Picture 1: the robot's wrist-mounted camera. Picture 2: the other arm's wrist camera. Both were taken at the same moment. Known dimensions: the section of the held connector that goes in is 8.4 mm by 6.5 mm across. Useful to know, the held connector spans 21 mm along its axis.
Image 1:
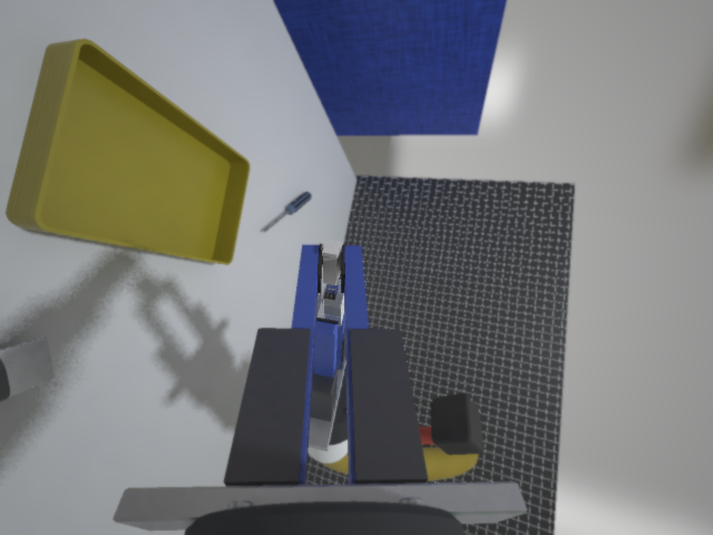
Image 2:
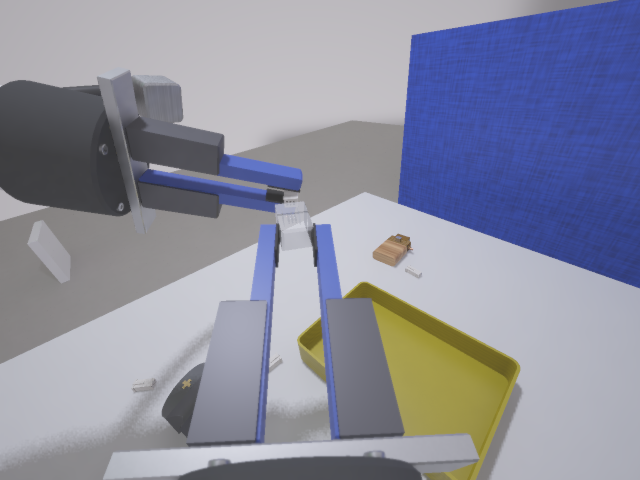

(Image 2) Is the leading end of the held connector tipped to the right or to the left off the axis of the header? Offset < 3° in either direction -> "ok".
left

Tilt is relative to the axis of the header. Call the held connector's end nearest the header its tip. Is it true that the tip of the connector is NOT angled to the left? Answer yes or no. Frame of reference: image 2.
no

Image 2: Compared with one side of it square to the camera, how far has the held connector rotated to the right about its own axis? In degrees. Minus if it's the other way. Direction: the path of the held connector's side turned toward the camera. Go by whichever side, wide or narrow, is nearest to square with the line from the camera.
-4

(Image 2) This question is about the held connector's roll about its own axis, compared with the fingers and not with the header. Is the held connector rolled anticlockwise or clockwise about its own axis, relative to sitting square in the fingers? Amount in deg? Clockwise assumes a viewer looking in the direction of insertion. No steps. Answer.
clockwise, 15°

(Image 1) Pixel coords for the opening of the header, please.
(330, 291)

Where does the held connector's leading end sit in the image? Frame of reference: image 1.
(331, 278)

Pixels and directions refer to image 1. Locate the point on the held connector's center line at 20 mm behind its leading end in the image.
(332, 248)

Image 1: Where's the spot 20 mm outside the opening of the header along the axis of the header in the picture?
(328, 269)

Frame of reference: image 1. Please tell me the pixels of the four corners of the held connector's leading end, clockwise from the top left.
(327, 271), (340, 274), (335, 286), (323, 283)

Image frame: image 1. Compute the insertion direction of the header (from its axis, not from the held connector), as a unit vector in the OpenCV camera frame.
[-0.01, 0.58, 0.81]

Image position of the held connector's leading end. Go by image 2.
(291, 203)

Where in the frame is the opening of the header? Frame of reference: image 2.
(289, 212)

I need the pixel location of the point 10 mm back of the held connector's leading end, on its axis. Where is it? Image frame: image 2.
(291, 193)

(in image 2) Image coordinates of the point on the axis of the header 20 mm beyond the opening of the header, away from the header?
(284, 194)

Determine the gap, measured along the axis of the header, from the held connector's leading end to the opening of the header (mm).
8.7 mm

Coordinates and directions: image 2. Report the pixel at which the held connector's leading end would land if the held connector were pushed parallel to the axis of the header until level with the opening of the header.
(293, 211)

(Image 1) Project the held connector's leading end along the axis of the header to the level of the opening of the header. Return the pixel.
(332, 288)

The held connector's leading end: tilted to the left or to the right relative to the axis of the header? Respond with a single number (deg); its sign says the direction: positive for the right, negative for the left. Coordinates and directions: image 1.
-3

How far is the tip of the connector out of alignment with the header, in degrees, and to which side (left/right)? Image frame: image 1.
3 degrees, left
